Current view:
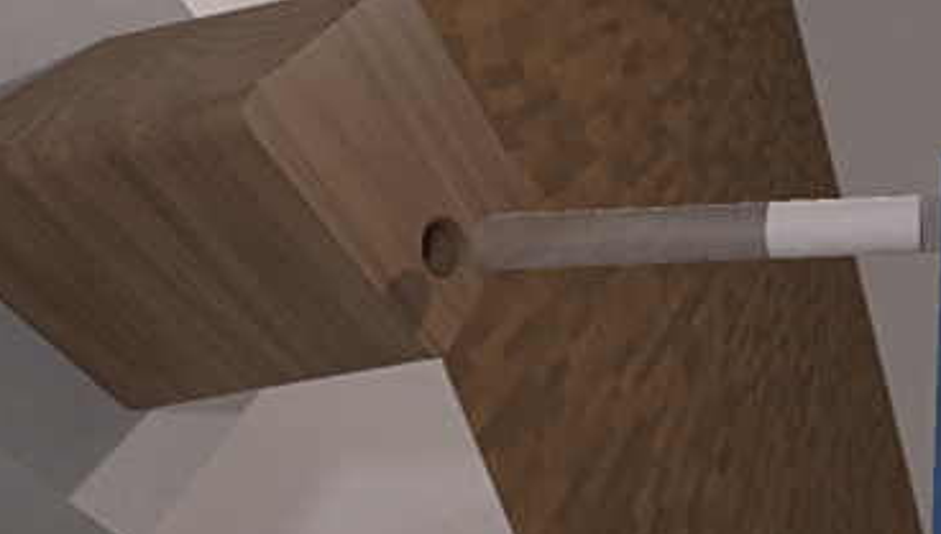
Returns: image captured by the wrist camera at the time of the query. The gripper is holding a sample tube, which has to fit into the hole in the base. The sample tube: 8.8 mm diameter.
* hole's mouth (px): (445, 249)
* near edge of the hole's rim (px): (425, 252)
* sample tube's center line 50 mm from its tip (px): (791, 229)
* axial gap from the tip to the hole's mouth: 8 mm
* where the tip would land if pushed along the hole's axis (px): (442, 250)

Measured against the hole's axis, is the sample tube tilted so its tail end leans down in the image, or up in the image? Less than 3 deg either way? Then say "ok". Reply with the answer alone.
down

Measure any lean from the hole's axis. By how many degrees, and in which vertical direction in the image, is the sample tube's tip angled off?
8° up

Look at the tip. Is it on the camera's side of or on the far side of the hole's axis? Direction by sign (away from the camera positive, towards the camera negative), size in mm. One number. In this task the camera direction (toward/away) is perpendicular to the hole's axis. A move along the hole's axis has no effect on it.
-1
